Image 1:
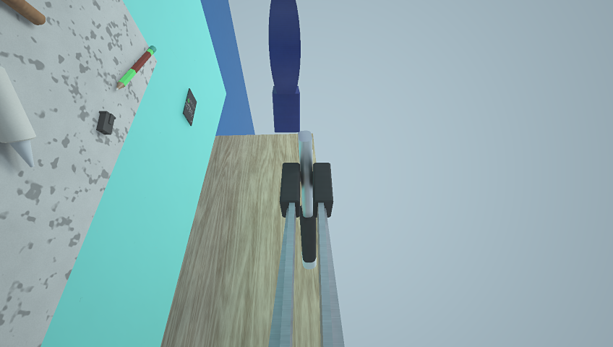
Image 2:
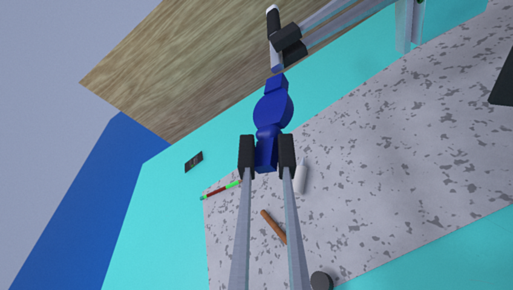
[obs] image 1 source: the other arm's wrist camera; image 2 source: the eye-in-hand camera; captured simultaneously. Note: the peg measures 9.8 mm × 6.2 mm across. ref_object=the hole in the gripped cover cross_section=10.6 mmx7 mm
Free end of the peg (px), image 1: [304, 135]
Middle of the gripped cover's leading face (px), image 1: [287, 126]
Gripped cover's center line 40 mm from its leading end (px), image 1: [284, 25]
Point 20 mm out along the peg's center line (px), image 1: [303, 93]
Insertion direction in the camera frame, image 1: [0.03, 0.76, 0.64]
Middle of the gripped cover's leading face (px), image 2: [277, 81]
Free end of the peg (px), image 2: [277, 68]
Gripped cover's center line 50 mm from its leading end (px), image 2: [270, 129]
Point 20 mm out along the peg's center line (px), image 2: [278, 84]
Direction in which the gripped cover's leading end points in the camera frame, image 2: [0.16, -0.81, 0.56]
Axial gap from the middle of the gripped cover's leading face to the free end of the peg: 3 mm
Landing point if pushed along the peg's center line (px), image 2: [277, 78]
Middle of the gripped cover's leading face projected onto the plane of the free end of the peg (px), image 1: [287, 132]
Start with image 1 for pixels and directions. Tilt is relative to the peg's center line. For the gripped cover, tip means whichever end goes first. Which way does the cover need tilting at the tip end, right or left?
Right
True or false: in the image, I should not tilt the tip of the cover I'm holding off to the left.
True
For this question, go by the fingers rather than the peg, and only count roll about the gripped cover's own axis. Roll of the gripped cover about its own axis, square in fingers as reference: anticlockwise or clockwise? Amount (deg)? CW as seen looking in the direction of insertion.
Anticlockwise, 30.0°
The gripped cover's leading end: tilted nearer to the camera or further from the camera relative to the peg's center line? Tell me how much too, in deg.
Nearer, 8.0°
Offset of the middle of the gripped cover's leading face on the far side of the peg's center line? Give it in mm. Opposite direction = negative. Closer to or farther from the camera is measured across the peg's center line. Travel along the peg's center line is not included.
+4
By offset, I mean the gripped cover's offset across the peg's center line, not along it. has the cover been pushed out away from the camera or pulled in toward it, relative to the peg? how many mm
pushed out away from the camera, 4 mm
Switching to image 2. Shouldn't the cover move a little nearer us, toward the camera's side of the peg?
Yes
